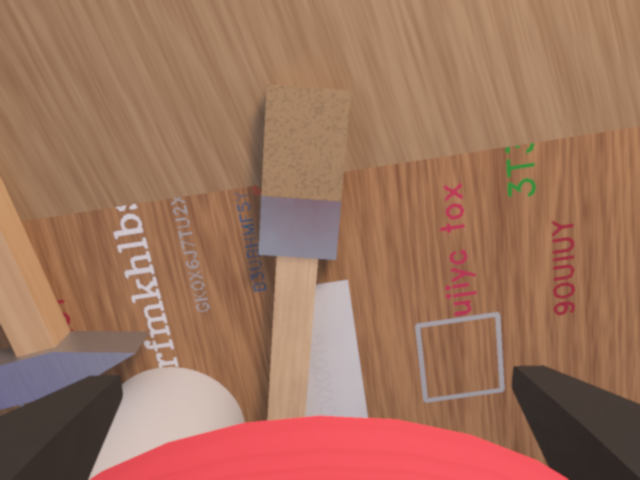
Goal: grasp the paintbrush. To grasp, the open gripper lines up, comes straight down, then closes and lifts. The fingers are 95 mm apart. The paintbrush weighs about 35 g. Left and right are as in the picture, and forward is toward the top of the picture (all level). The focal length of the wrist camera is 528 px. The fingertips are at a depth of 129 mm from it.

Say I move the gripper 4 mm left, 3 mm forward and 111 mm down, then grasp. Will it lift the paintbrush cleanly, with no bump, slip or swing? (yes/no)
yes

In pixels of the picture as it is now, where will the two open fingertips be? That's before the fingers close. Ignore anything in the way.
(199, 242) and (413, 237)
